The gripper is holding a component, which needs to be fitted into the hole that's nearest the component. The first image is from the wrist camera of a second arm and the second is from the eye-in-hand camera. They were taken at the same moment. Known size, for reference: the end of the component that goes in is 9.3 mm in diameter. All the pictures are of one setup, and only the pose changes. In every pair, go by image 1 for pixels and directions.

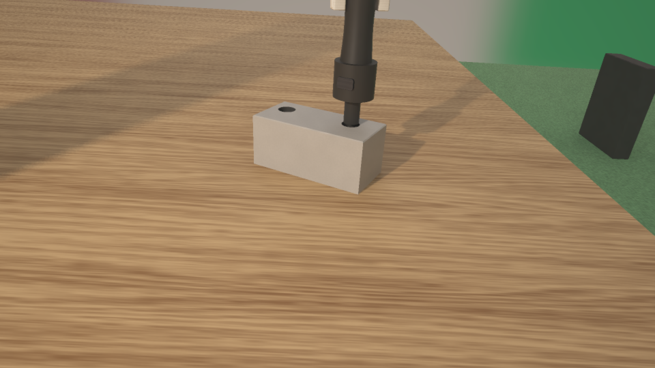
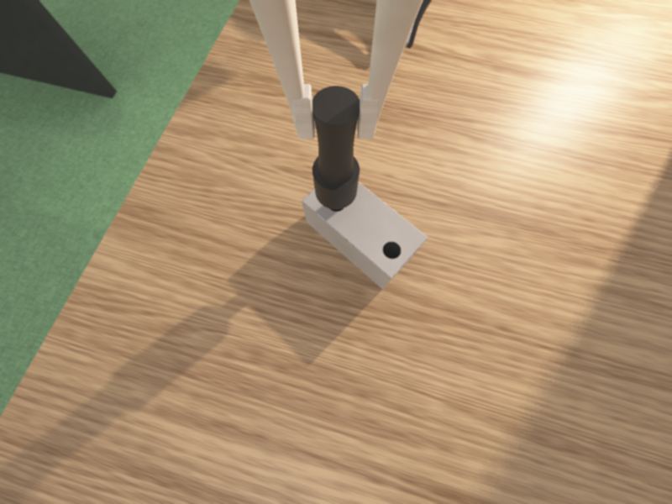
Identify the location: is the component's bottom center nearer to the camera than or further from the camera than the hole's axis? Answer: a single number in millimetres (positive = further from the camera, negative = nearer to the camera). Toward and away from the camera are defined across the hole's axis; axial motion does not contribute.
1

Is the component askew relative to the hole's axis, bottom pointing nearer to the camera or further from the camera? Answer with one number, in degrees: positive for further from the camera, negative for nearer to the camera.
0

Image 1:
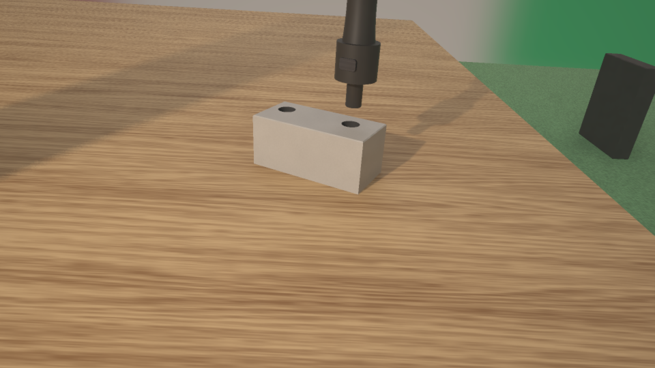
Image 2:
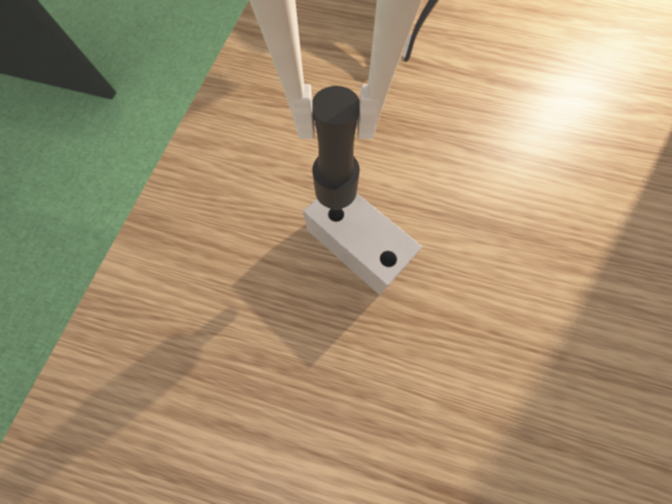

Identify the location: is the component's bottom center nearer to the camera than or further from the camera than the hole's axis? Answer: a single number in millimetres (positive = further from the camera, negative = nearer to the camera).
-1

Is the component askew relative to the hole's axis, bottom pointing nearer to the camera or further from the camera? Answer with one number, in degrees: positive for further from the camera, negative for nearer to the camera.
0

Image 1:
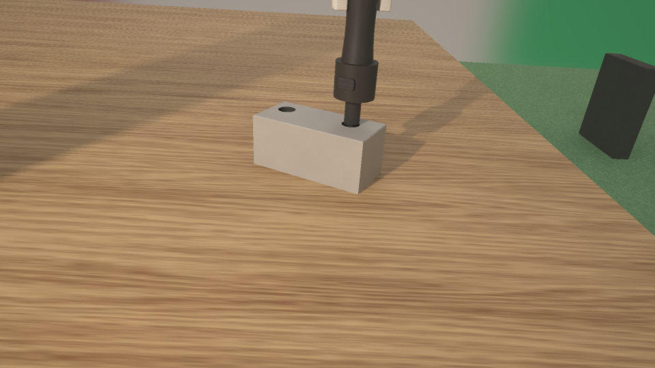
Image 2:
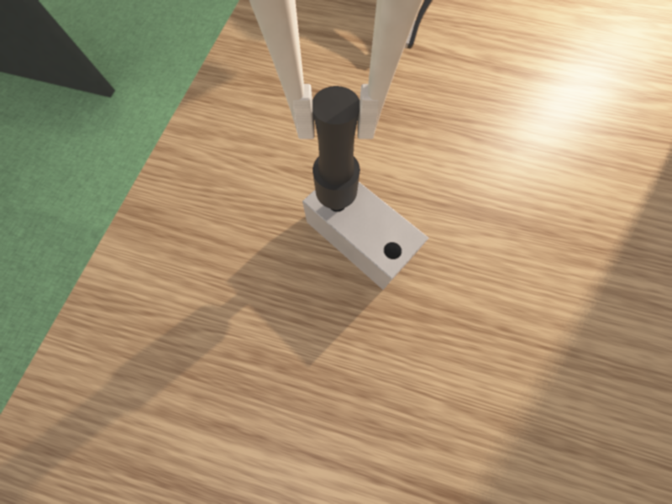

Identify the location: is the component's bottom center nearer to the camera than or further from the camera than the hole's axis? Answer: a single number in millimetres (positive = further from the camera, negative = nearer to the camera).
0

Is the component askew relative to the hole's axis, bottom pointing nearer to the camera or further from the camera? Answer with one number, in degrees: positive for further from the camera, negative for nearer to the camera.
0

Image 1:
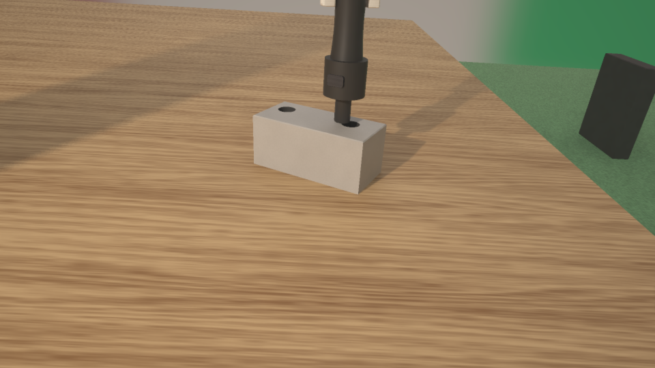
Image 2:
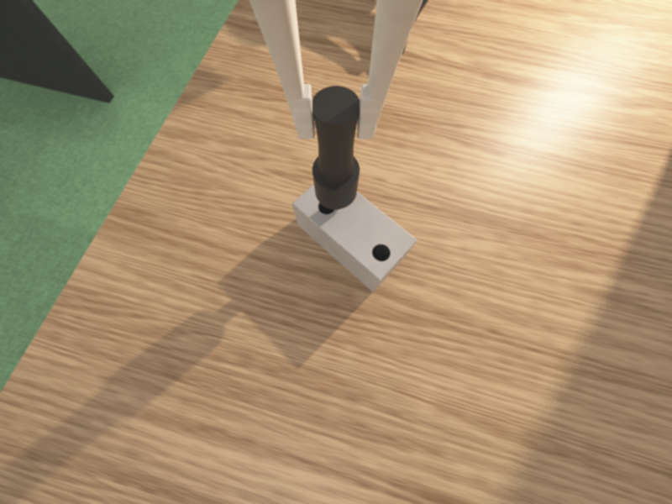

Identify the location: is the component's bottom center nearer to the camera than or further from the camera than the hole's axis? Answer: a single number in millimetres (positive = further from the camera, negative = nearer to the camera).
-3

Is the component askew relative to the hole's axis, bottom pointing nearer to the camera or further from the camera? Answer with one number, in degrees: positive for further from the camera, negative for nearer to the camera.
-1

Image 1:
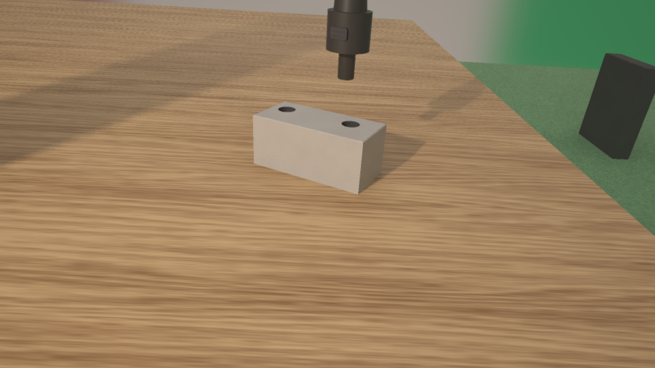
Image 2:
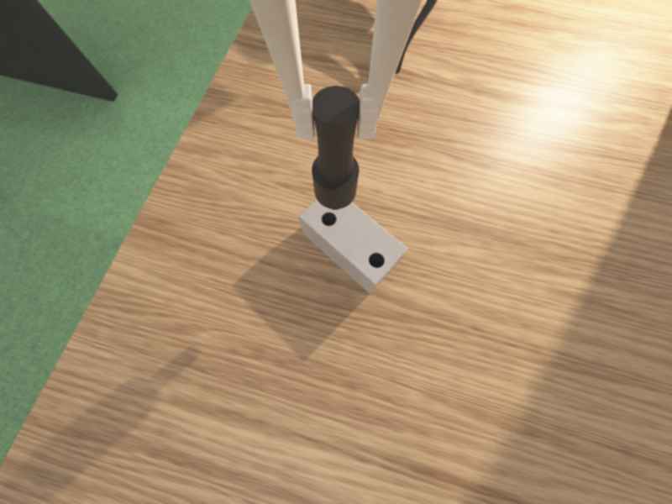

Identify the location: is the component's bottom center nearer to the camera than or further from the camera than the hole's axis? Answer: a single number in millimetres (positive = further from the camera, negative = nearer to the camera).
1

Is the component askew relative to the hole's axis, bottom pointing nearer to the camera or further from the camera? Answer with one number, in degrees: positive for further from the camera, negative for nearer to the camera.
0
